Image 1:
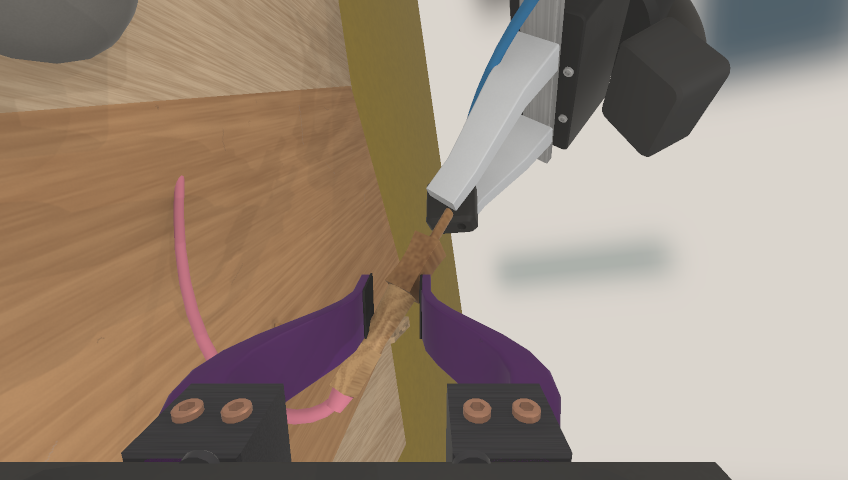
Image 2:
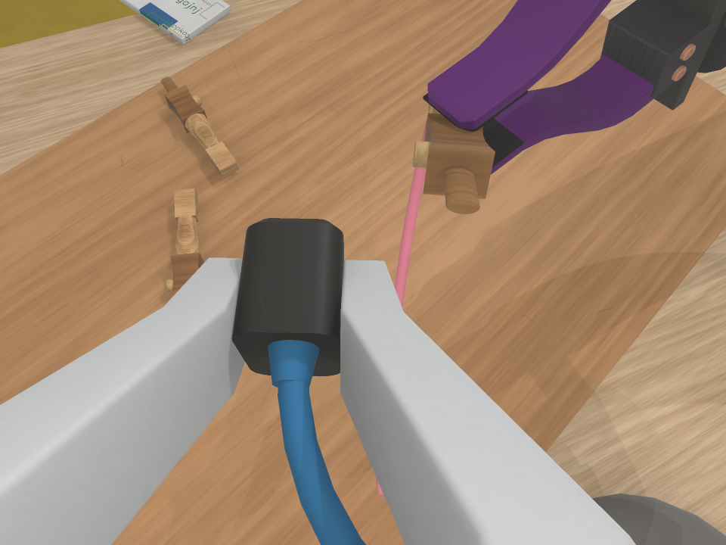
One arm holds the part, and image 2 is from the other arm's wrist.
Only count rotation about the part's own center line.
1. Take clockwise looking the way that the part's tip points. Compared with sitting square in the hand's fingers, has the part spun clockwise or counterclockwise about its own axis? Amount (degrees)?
Counterclockwise, 15°
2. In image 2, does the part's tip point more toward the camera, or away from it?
Toward
